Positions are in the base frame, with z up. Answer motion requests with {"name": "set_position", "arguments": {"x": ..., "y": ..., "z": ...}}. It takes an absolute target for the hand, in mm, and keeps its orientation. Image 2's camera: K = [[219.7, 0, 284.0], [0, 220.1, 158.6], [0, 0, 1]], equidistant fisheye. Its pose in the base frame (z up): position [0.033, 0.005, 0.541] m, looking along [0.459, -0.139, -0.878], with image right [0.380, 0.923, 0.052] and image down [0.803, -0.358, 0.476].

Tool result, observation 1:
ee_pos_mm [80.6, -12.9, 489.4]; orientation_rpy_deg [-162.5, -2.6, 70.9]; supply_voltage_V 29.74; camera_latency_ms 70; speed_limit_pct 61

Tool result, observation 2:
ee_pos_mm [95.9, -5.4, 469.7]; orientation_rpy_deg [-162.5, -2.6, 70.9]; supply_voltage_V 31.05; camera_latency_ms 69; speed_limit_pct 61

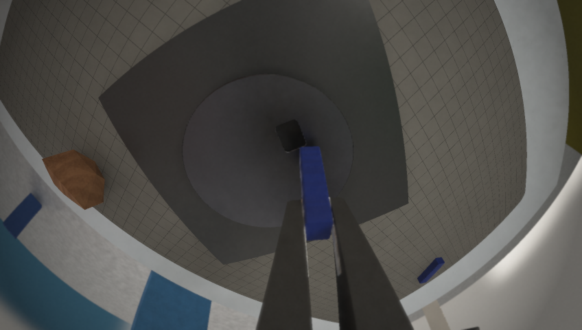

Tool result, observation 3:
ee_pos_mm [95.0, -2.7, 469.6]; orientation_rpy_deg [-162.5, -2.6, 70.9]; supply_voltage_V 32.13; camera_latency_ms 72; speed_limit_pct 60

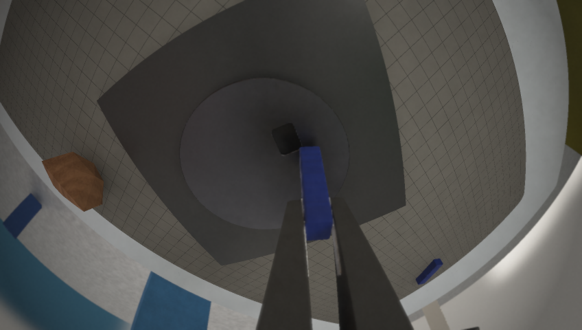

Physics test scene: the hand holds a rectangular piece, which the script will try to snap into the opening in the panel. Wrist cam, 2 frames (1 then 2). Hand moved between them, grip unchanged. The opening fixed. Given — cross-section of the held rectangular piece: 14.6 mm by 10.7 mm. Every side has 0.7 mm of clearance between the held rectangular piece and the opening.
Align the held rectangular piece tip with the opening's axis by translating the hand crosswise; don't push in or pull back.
{"name": "set_position", "arguments": {"x": 82.0, "y": -10.2, "z": 469.6}}
